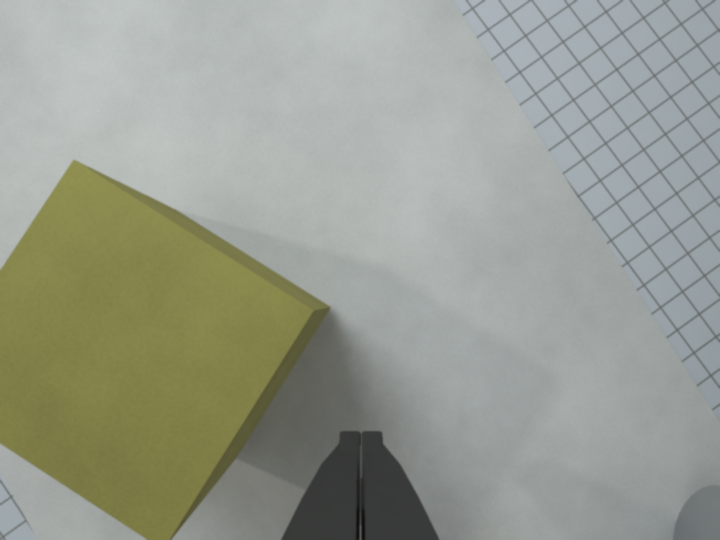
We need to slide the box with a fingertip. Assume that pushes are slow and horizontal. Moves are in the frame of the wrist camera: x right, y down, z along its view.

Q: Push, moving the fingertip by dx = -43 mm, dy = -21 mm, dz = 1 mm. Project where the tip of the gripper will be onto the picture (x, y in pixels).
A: (219, 373)

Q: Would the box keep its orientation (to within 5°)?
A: Yes

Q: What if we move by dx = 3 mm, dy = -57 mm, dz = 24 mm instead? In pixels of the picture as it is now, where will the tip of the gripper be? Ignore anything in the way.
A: (370, 259)

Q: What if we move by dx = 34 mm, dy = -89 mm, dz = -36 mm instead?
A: (506, 117)

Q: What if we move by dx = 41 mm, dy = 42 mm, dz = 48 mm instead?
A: (465, 515)
